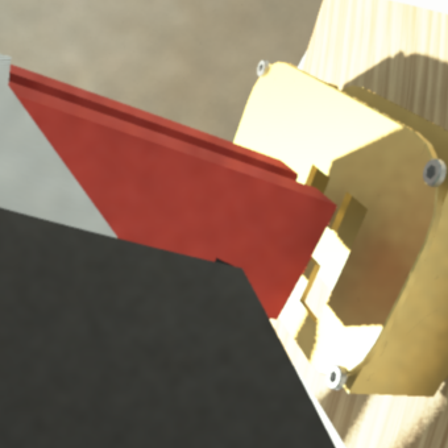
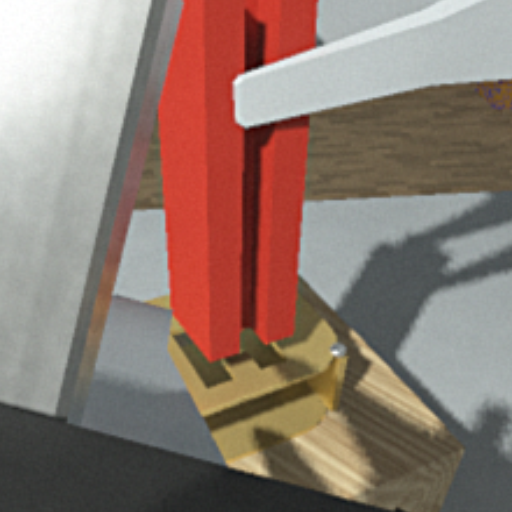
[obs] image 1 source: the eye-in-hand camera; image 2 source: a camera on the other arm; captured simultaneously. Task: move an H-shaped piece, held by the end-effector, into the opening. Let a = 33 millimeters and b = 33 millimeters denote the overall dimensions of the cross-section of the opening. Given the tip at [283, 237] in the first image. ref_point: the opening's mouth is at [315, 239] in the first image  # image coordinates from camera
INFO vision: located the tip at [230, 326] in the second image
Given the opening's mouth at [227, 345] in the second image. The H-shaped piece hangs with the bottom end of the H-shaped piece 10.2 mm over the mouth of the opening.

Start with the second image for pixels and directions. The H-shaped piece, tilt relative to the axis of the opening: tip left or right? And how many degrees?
Right, 1 degree
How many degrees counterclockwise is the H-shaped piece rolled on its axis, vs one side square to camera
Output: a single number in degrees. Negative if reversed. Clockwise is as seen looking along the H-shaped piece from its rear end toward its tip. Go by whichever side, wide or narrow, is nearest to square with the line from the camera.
28
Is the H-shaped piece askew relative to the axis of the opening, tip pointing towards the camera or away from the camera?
Towards
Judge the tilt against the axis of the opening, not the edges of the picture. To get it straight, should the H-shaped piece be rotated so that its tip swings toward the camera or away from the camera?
Away from the camera
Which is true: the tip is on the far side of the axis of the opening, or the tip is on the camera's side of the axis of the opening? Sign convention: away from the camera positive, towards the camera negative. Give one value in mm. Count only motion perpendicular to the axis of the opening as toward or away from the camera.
-0.6
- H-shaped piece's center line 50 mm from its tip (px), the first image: [114, 184]
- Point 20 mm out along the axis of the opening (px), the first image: [252, 226]
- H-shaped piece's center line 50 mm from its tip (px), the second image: [231, 198]
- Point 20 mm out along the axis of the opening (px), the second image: [228, 304]
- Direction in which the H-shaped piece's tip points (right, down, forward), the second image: [0.02, 0.79, 0.61]
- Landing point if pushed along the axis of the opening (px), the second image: [230, 347]
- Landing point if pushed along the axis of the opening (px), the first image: [314, 243]
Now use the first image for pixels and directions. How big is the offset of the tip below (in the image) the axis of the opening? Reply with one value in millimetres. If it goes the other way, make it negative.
1.0
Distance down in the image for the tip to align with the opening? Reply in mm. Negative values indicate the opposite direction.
-1.0
